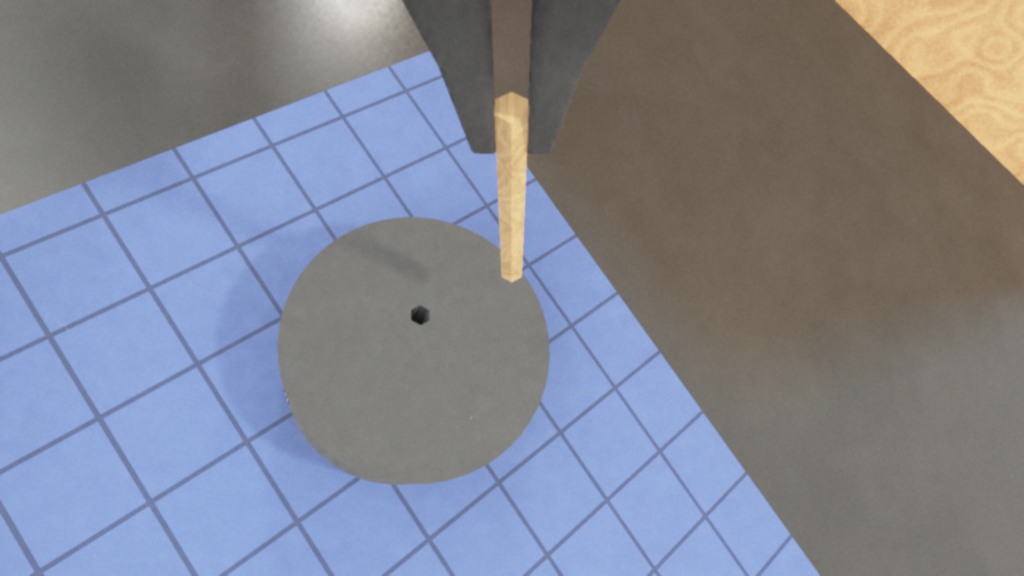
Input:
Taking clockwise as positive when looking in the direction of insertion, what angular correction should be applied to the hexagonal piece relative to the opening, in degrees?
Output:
-5°
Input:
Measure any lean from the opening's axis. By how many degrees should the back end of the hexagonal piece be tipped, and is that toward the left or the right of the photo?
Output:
18°, toward the right.
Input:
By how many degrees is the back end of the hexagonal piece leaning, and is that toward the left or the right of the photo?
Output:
18°, toward the left.
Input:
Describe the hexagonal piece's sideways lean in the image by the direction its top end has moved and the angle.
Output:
Left, 18°
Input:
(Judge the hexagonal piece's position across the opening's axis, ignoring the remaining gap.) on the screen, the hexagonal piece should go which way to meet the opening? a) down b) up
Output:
a
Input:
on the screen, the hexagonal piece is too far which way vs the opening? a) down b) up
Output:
b
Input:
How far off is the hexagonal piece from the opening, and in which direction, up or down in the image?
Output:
4.7 mm up
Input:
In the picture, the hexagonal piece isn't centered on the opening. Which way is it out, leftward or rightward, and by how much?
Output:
Rightward, 23.1 mm
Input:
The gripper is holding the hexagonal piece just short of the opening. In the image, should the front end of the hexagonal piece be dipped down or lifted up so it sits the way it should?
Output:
up
